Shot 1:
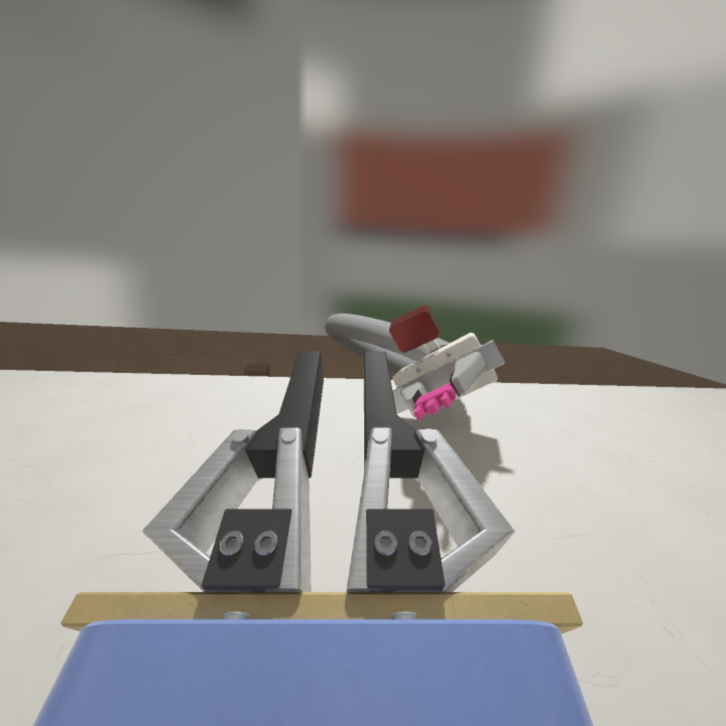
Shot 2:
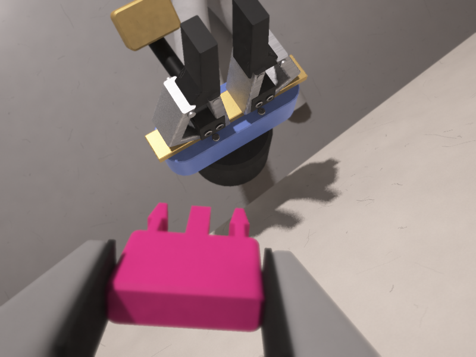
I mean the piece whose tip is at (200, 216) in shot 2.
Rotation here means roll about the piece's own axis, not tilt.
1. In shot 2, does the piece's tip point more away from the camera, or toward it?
away
